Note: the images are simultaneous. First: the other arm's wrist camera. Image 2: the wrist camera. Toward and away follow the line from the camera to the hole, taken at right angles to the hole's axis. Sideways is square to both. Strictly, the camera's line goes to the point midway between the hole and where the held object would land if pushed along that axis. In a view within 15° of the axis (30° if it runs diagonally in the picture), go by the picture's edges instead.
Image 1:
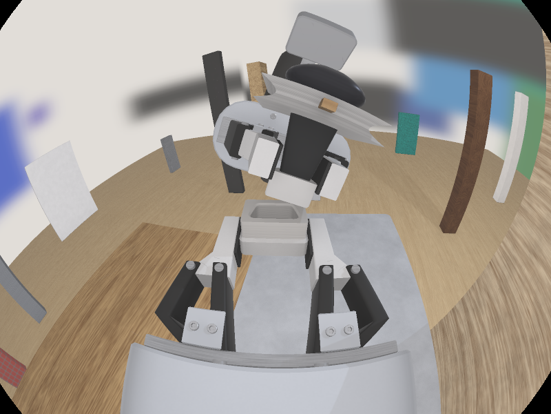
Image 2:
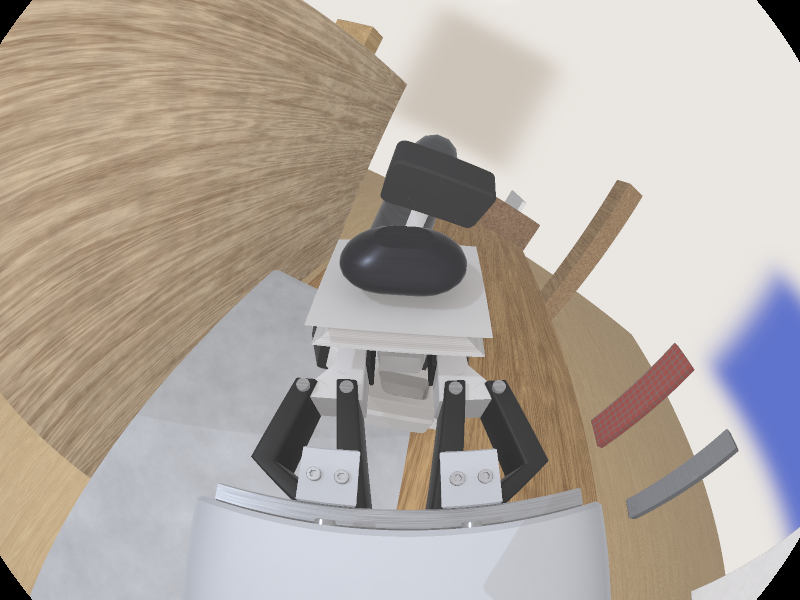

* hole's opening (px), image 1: x=274, y=210
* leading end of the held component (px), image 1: x=286, y=198
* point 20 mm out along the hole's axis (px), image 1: x=275, y=176
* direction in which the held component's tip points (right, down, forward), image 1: [-0.30, 0.88, 0.37]
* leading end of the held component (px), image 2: x=400, y=362
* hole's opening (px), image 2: x=406, y=384
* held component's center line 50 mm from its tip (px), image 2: x=402, y=279
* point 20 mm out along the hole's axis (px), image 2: x=421, y=357
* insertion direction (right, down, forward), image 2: [-0.29, 0.77, 0.57]
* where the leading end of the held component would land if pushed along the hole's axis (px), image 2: x=394, y=375
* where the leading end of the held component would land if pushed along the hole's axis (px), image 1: x=285, y=214

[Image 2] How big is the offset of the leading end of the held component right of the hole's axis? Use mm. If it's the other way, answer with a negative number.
-7

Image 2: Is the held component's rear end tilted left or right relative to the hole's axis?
left

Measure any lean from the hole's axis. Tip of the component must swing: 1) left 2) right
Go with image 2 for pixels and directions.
1

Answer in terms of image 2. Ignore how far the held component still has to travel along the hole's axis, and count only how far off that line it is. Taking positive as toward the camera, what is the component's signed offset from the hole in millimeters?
-1 mm

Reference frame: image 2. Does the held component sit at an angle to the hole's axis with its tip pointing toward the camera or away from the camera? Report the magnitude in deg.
away, 15°

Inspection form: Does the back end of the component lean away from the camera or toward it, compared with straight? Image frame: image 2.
The back end leans 15° toward the camera.

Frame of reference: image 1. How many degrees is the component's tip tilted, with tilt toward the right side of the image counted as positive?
-17°
